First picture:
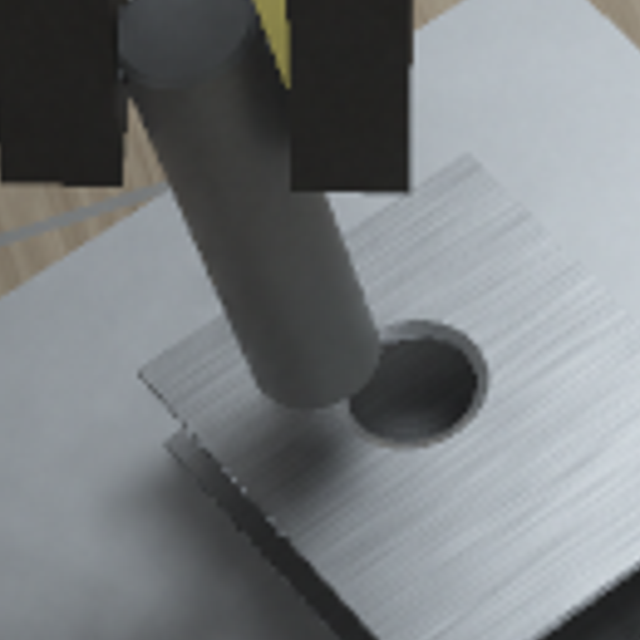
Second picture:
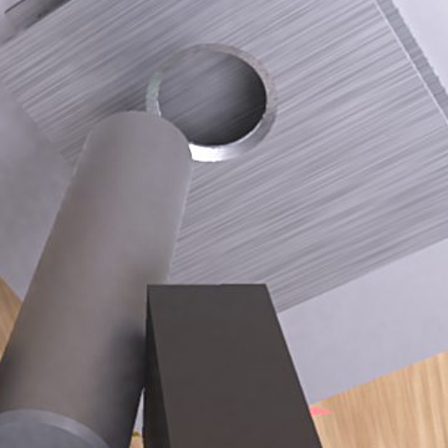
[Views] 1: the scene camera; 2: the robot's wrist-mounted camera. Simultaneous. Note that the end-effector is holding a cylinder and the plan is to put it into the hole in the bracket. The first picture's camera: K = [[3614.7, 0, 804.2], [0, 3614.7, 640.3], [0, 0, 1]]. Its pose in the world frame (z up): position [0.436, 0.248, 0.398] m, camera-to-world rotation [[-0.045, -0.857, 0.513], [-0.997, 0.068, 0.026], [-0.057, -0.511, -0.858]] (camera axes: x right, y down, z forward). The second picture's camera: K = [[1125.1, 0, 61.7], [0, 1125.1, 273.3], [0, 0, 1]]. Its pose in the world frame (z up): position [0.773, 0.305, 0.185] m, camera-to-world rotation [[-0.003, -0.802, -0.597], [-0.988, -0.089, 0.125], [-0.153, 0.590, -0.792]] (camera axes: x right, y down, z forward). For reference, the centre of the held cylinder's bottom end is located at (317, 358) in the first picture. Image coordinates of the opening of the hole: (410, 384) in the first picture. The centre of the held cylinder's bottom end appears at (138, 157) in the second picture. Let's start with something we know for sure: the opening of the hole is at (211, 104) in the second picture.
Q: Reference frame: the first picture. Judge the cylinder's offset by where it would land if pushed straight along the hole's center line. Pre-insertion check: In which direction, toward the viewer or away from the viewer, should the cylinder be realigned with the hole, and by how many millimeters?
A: Away from the viewer, 1.0 mm

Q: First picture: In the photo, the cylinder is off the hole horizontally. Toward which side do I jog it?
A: The right side

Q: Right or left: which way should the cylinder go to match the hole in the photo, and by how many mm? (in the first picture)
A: Right, 10.1 mm
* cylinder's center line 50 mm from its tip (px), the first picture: (210, 96)
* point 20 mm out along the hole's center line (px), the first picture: (385, 287)
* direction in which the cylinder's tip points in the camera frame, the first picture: [0.11, 0.50, 0.86]
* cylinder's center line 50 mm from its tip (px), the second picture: (66, 393)
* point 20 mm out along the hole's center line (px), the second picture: (204, 174)
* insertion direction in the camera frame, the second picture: [0.15, -0.59, 0.79]
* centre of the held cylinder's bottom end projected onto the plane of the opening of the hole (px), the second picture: (146, 119)
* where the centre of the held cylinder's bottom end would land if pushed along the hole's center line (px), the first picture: (333, 412)

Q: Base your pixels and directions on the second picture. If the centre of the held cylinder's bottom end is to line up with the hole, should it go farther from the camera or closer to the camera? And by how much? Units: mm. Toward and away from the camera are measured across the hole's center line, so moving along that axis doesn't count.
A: closer, 4.0 mm

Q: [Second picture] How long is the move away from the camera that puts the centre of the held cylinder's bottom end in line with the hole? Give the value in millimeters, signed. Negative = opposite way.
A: -4.0
